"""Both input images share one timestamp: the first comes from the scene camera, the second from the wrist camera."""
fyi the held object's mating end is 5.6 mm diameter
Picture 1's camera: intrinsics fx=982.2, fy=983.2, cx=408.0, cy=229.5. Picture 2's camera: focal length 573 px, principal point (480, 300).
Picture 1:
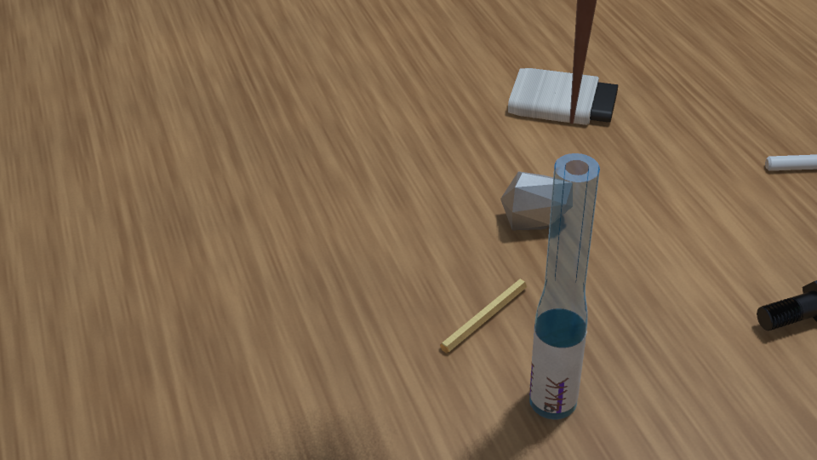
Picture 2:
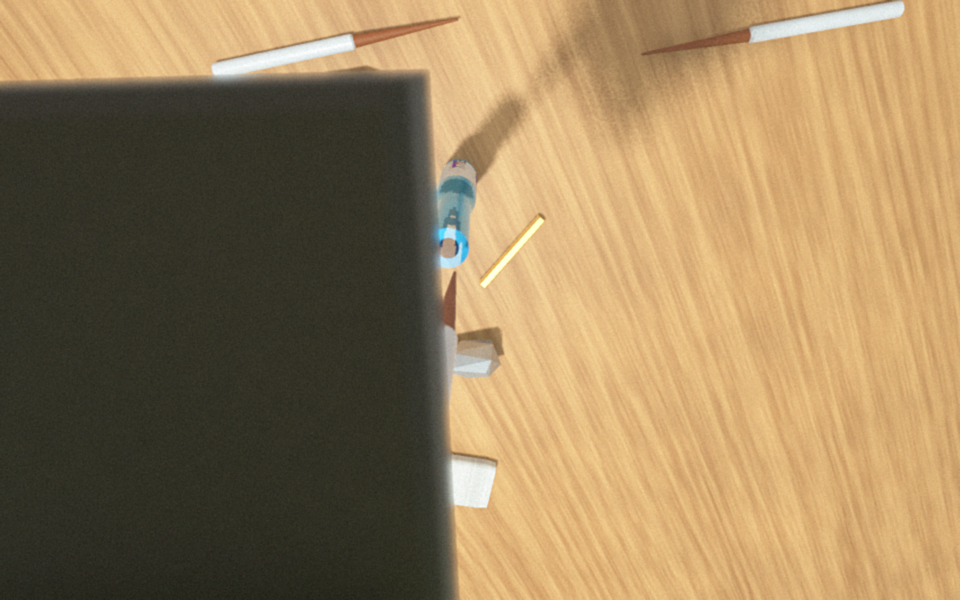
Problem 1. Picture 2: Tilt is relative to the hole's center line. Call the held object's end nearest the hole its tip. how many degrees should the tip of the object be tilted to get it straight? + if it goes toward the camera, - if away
+3°
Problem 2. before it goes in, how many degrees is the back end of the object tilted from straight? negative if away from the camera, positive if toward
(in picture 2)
+3°
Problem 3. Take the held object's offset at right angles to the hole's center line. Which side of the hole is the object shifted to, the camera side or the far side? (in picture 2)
The far side, 3 mm.
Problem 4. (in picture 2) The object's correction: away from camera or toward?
Toward the camera.
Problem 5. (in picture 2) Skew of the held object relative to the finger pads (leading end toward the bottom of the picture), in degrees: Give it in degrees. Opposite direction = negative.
4
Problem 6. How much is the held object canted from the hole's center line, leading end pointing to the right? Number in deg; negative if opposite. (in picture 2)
2
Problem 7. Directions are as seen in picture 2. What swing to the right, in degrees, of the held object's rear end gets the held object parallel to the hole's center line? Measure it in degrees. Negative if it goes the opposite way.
2
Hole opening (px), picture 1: (577, 167)
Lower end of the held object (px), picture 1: (571, 122)
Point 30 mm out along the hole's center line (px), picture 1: (585, 82)
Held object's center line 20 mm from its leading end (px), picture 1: (578, 66)
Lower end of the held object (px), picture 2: (454, 272)
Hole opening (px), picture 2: (448, 248)
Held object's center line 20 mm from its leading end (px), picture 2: (450, 295)
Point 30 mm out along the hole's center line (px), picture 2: (443, 283)
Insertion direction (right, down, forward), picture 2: [0.00, -0.40, 0.92]
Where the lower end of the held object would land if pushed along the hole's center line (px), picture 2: (456, 257)
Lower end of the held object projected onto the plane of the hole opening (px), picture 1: (568, 160)
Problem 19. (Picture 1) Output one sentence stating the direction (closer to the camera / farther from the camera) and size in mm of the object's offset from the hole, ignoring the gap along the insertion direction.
The object is 3 mm farther from the camera.
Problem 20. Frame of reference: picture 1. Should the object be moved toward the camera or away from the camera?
toward the camera
